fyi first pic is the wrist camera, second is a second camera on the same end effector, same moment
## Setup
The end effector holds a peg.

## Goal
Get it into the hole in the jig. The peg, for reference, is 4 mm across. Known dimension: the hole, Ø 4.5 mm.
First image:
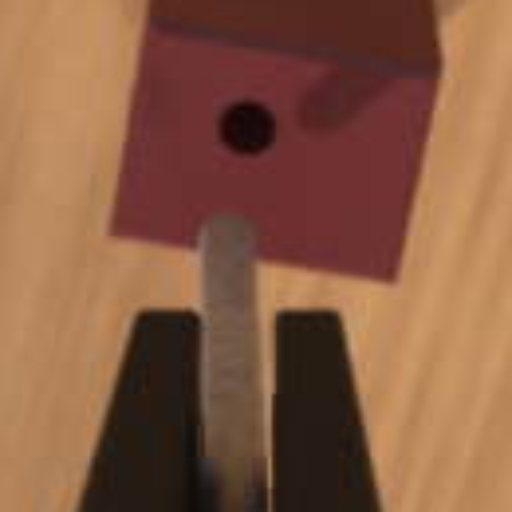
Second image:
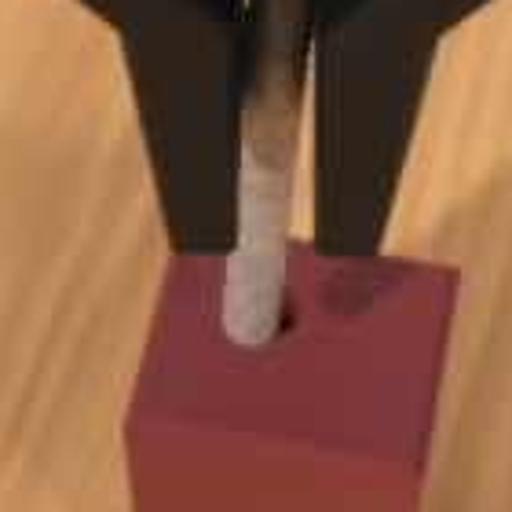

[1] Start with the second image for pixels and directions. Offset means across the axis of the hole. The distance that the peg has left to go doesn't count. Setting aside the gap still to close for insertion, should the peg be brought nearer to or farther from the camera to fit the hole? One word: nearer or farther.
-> farther
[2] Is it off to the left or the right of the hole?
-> left
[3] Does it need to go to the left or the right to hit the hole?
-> right
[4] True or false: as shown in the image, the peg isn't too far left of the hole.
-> False
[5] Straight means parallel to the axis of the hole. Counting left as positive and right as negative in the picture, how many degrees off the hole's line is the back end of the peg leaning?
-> -3°
